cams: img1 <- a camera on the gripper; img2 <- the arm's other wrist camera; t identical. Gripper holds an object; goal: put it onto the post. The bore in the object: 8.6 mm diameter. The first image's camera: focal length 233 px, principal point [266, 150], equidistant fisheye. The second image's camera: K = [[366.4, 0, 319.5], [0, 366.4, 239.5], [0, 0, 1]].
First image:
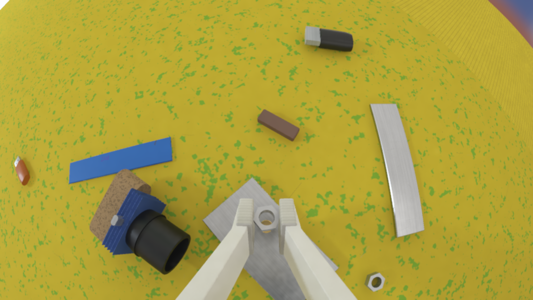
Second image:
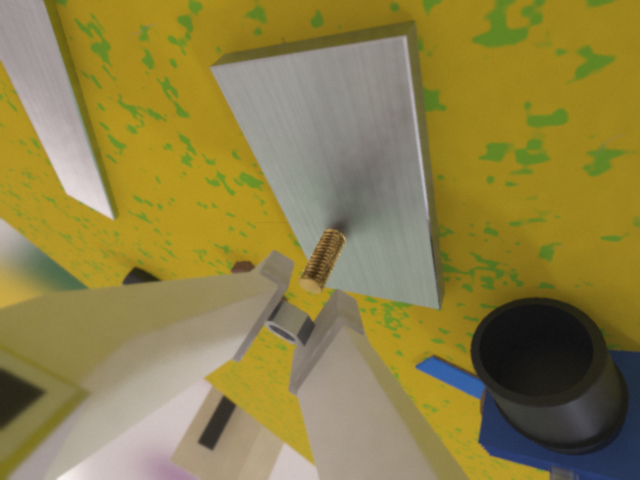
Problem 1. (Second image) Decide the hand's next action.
Swing the object's rear end 3 degrees right and 7 degrees closer to the camera, pivoting on its leading end. Shift the object 0.6 mm right and 3.7 mm closer to the camera. Then push it straight on.
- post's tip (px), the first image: [266, 226]
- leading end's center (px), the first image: [266, 219]
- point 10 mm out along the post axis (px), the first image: [266, 226]
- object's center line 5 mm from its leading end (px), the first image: [266, 218]
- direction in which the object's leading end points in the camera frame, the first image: [-0.04, 0.45, 0.89]
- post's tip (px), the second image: [309, 286]
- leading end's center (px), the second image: [294, 312]
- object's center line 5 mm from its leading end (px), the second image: [285, 327]
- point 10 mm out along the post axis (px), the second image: [295, 315]
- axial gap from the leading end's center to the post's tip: 7.9 mm
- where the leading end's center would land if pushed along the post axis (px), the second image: [305, 290]
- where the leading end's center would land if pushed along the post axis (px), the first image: [266, 220]
